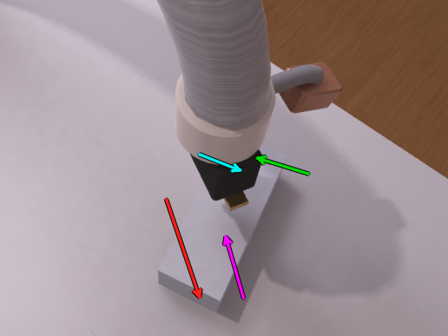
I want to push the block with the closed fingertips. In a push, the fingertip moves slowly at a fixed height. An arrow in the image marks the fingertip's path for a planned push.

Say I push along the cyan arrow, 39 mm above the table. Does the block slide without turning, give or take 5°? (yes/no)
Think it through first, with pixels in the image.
The push goes from (199, 154) to (239, 170).
In the image, it goes mostly right.
The center of mass is at (224, 218). Projected to the push's height, it's at (225, 212).
The push's line passes above the center of mass.
Pushing right, above the center of mass, turns it clockwise.
Answer: no
